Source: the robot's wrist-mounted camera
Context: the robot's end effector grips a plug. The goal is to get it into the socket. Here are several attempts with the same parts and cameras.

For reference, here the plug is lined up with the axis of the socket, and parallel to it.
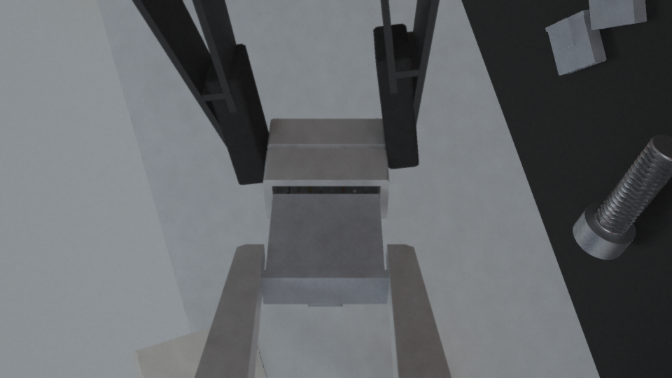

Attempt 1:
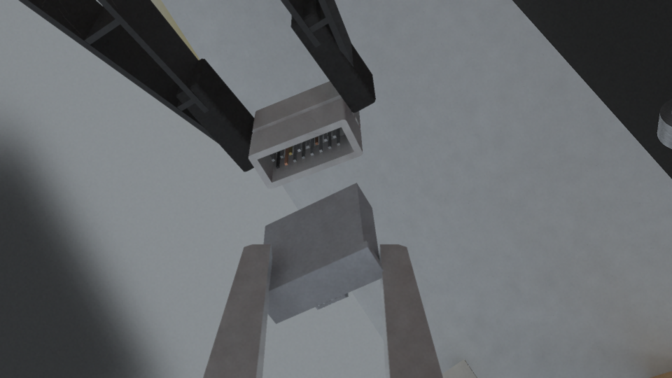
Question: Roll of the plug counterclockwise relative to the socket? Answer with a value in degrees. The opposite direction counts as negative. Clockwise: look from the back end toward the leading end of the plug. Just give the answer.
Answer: +4
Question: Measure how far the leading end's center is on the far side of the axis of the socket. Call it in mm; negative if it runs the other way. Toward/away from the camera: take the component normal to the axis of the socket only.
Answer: -2.7

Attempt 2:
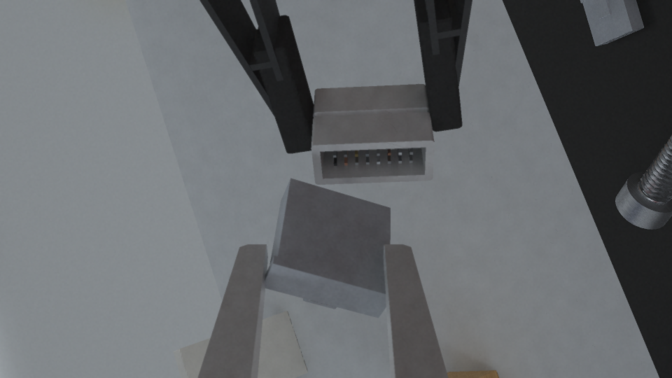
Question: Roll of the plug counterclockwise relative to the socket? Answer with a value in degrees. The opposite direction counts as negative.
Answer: -23
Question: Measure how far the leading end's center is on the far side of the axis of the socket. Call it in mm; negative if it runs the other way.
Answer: +2.6

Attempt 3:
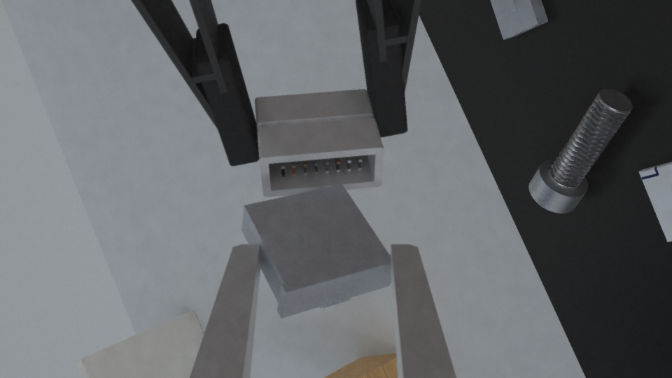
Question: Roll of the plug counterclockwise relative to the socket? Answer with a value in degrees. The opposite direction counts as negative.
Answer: -9
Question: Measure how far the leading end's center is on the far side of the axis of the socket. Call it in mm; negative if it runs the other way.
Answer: +1.6
